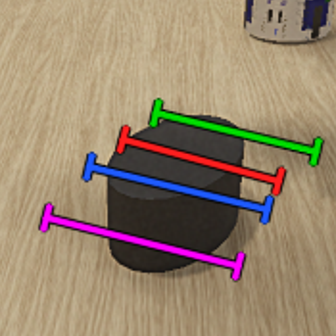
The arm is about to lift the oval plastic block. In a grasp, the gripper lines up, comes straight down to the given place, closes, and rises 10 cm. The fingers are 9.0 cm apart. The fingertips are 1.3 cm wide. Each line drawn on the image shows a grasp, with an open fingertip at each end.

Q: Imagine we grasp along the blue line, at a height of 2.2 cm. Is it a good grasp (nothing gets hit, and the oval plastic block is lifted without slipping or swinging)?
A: Yes.
